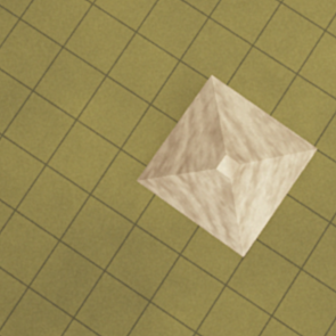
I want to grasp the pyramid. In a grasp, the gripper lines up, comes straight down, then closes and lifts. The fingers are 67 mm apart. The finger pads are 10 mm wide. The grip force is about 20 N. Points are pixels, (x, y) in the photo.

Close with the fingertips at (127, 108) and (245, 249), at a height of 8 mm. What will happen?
It slips out of the fingers as they lift.
